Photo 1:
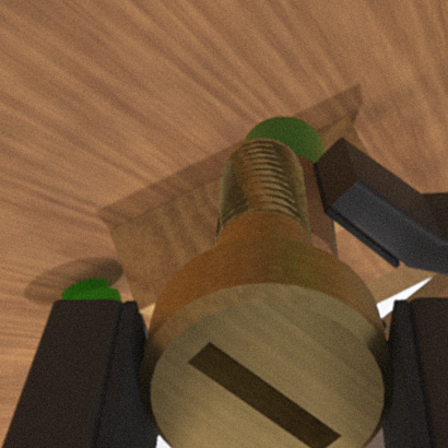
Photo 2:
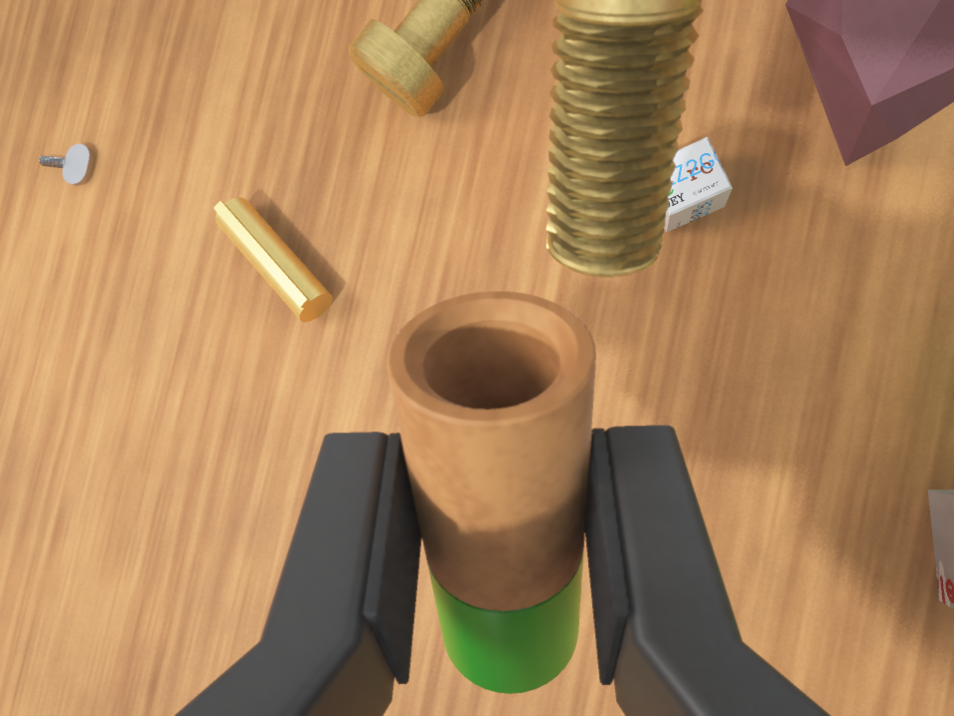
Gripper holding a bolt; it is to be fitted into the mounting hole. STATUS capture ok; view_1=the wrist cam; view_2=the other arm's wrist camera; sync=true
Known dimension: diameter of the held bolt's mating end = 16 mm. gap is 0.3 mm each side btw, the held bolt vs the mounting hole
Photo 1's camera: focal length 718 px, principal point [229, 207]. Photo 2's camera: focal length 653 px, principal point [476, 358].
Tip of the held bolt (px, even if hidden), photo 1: [262, 173]
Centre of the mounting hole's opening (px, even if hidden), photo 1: [281, 274]
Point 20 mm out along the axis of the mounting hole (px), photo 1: [280, 331]
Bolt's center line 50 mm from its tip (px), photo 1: [265, 327]
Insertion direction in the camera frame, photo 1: [0.07, -0.45, 0.89]
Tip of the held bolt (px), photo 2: [602, 247]
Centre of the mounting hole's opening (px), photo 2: [490, 348]
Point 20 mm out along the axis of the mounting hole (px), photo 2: [479, 192]
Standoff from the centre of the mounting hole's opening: 2 mm
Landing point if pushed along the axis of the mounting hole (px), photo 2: [602, 257]
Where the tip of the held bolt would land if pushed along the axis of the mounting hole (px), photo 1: [262, 170]

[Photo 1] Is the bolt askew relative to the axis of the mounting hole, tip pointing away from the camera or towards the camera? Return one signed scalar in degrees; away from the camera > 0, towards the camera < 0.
0.1

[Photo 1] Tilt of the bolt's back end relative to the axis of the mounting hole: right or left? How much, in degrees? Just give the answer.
Right, 2.2 degrees

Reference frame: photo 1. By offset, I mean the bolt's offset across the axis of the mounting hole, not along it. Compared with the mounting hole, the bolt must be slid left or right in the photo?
Right

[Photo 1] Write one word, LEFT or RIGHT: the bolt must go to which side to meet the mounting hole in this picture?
RIGHT

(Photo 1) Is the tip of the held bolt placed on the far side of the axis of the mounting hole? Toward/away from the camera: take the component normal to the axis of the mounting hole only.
No

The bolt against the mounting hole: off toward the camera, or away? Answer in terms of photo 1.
toward the camera
